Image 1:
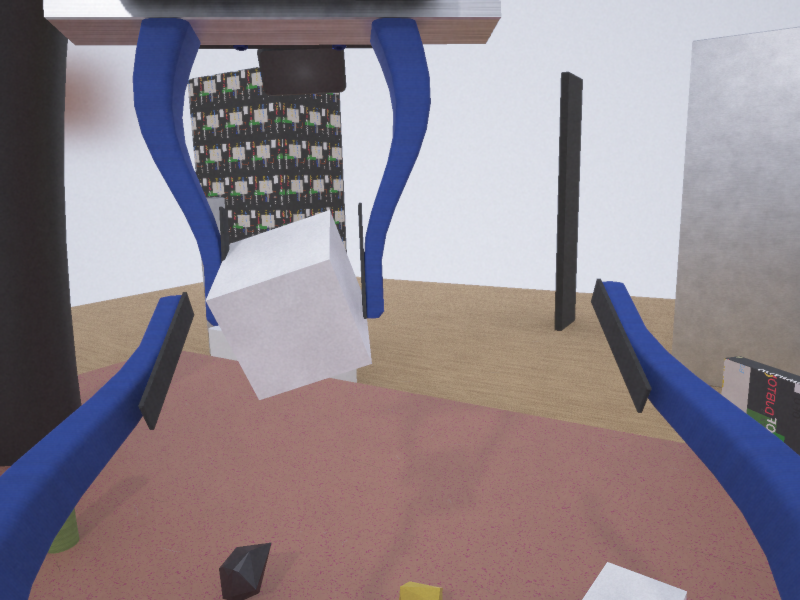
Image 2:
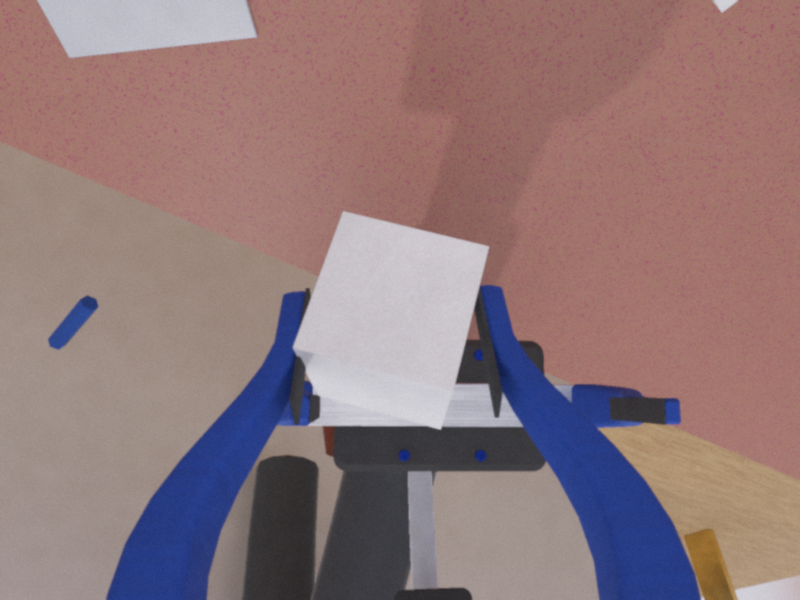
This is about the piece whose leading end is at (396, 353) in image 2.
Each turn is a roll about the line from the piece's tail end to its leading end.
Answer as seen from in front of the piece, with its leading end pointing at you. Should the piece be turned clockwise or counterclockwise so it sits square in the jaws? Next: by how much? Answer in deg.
Clockwise, 18°

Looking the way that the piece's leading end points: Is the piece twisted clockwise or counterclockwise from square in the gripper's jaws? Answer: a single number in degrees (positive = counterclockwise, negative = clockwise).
-18

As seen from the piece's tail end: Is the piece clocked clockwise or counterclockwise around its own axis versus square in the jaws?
Clockwise

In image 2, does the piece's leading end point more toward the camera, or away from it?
Away
